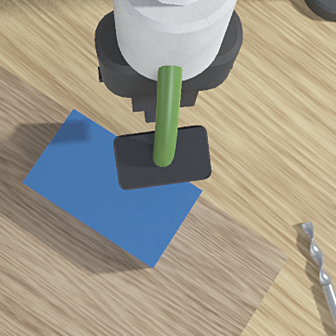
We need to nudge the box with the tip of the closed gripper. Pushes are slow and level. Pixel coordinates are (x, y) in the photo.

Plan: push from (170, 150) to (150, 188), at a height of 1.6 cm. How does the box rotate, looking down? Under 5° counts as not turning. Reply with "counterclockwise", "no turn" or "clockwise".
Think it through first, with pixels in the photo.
In the photo, it goes mostly down.
The center of mass is at (113, 190).
The push's line passes right of the center of mass.
Pushing down, right of the center of mass, turns it clockwise.
Answer: clockwise
